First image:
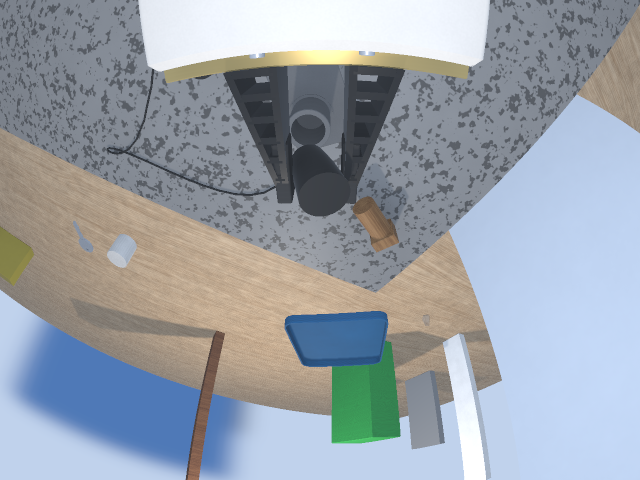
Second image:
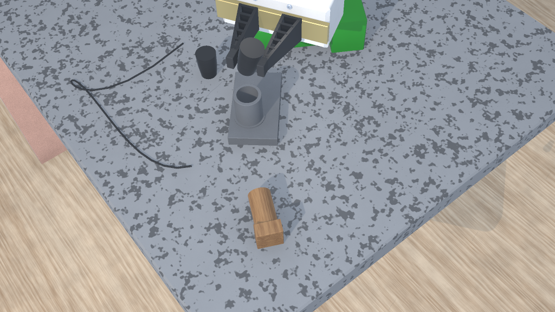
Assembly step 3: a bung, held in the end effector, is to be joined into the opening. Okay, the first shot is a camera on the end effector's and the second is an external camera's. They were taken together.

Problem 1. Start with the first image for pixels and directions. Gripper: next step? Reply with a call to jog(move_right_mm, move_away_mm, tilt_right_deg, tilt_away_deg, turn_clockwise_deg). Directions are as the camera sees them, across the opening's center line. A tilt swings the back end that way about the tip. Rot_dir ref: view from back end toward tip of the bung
jog(-2.6, -0.5, -16, 1, 0)

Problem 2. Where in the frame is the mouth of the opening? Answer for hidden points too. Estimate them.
[308, 130]

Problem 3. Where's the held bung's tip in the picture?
[308, 159]

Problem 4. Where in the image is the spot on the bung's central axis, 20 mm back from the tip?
[318, 181]

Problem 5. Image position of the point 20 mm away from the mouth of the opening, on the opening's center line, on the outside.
[306, 143]

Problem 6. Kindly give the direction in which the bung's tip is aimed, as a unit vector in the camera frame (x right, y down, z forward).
[-0.25, -0.69, 0.68]

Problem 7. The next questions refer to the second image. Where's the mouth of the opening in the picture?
[247, 94]

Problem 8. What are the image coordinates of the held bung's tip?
[246, 68]

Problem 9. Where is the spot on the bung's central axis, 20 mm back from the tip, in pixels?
[250, 55]

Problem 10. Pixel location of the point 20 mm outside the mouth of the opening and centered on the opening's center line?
[245, 80]

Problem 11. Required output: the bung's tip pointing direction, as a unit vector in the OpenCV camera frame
[-0.21, 0.44, 0.87]

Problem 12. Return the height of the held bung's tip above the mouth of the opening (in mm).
39.2 mm

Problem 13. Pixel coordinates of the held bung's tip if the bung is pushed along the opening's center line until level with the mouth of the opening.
[249, 95]

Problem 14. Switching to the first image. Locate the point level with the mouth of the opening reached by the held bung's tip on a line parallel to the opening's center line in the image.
[312, 131]

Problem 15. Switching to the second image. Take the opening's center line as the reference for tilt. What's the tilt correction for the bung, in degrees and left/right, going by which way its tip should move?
12.8° right
